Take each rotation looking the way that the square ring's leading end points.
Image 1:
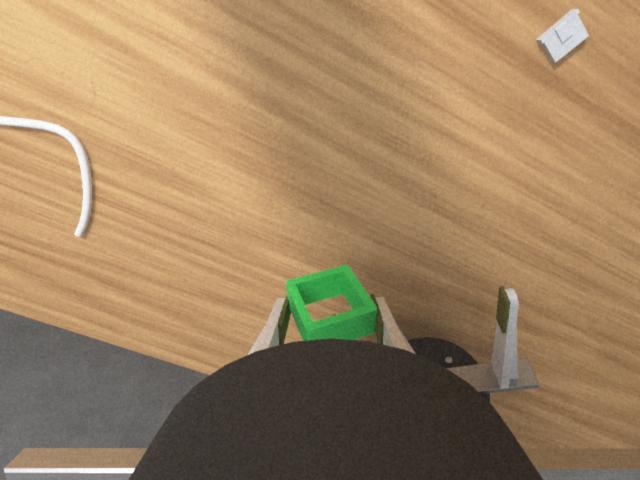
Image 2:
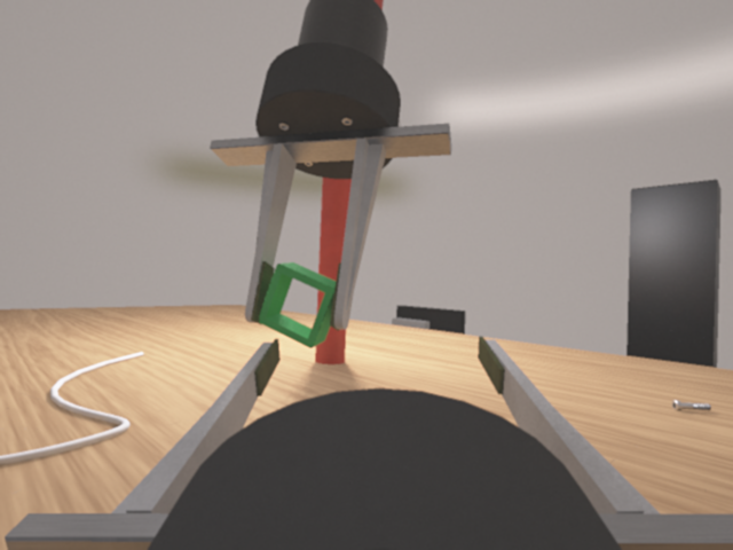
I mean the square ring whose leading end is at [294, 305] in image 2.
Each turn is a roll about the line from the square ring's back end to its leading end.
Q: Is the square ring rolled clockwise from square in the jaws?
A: no
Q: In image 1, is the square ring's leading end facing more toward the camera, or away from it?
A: away
